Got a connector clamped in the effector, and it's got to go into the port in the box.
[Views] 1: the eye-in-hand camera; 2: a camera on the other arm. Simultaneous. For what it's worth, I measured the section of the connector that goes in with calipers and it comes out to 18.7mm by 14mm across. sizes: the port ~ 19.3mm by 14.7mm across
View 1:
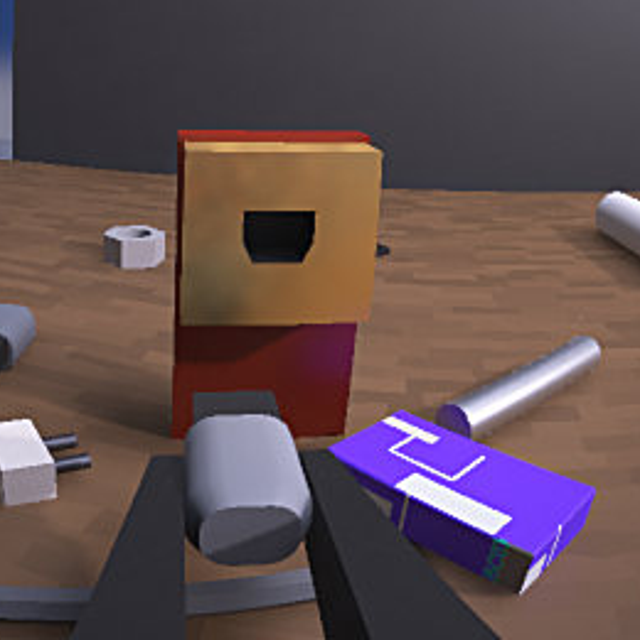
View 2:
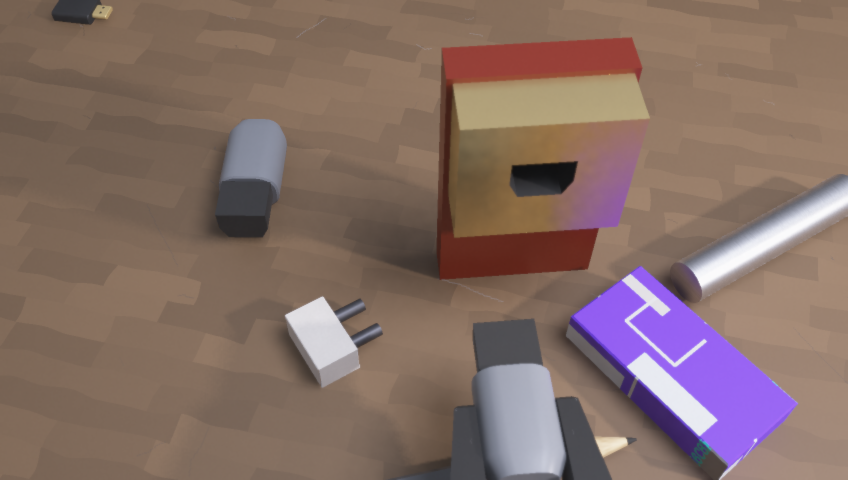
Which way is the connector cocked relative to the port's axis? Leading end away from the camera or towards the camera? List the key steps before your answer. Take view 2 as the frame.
Leading end at (502, 333)
30 mm back along its center line: (516, 419)
If it were straight, that would be at (517, 423)
The difference has a component of 3.6 px towards the camera
At about 1.47 px/mm, that's 3.6 / 1.47 = 2.4 mm
Its rear end leans asin(2.4 / 30) = 5° that way, so its leading end points away from the camera
Answer: away
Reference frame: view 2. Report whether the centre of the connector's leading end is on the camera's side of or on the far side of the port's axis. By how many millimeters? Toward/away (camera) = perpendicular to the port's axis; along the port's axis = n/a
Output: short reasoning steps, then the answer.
View 2: leading end at (502, 333), port at (542, 179)
View 1: leading end at (232, 416), port at (278, 237)
Let g be the gap along the axis, d the offset away from view 2's camera, and s the offset to the right in view 2
s ≈ -20.3 mm
In view 2 it looks 43.6 mm out along the axis: 0.78 g + 0.63 d + 0.03 s = 43.6
In view 1 it looks 34.2 mm out along the axis: 0.31 g + 0.9 d + 0.3 s = 34.2
Solving: g = 28.4 mm, d = 35.0 mm
Answer: 35.0 mm to the far side
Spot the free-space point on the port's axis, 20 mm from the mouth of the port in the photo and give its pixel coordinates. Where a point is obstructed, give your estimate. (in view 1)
(290, 259)
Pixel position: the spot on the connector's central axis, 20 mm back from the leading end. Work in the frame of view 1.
(238, 456)
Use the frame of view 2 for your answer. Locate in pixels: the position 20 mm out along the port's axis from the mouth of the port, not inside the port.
(554, 233)
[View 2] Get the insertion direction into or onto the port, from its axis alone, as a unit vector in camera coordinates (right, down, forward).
[-0.09, -0.80, 0.60]
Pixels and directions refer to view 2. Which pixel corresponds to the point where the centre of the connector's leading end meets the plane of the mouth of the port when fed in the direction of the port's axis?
(490, 257)
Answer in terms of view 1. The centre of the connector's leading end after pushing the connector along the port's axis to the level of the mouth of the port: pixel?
(224, 364)
